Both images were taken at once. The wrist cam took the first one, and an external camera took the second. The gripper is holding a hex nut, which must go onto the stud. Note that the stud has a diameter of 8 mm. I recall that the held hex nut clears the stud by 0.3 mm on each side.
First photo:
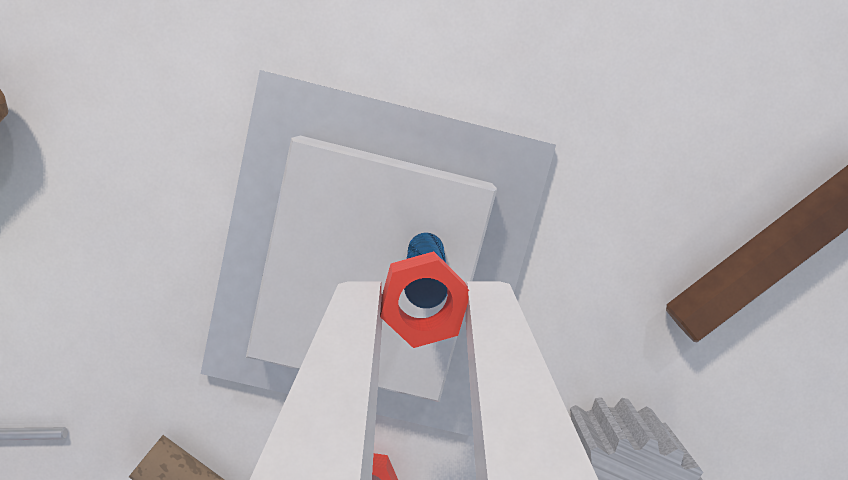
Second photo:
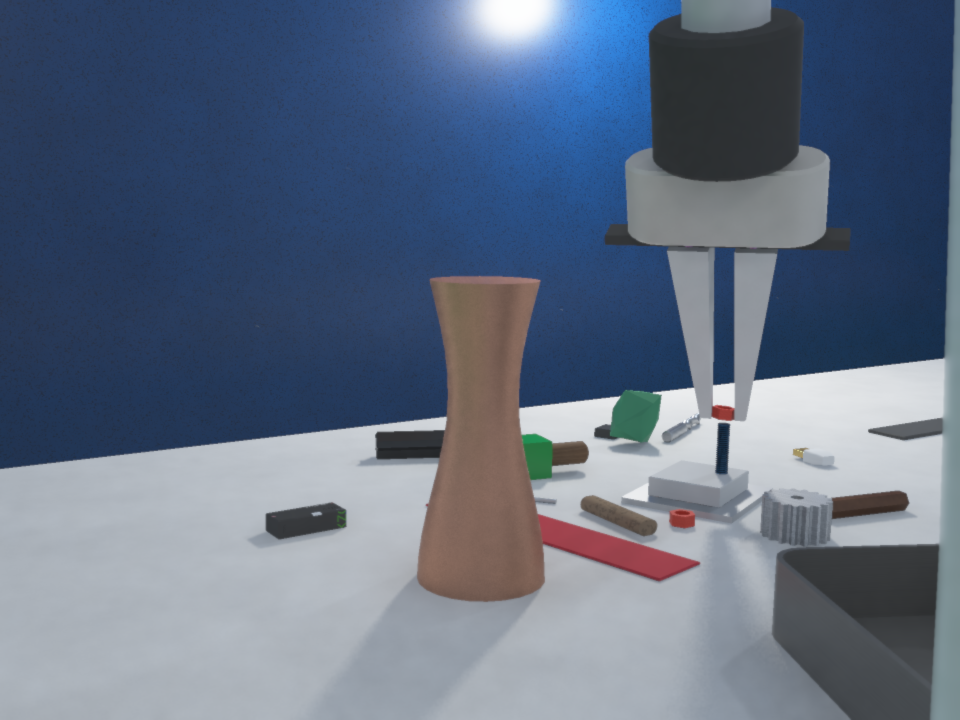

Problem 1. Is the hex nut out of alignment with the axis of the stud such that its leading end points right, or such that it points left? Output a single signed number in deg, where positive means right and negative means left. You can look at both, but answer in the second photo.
-5
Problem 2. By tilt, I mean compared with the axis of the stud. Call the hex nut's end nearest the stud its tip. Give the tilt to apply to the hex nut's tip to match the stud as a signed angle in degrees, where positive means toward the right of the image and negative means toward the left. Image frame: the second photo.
+5°
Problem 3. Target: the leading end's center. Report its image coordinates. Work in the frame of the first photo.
(421, 293)
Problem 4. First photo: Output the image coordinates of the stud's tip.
(426, 287)
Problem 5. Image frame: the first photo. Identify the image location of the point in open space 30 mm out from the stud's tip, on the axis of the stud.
(427, 349)
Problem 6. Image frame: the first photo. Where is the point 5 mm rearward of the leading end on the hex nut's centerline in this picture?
(424, 301)
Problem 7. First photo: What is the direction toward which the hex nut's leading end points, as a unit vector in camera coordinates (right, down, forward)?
[-0.09, -0.19, 0.98]
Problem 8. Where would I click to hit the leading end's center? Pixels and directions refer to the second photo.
(722, 418)
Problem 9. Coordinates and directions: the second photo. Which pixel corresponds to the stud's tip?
(723, 423)
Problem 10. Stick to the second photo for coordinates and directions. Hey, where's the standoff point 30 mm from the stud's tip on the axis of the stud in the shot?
(726, 375)
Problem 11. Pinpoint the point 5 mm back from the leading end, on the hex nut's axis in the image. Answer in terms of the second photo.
(724, 410)
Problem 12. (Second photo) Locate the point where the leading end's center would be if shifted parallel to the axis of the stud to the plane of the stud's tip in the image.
(722, 423)
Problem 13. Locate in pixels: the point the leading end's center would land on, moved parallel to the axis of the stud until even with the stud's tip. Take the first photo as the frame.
(421, 288)
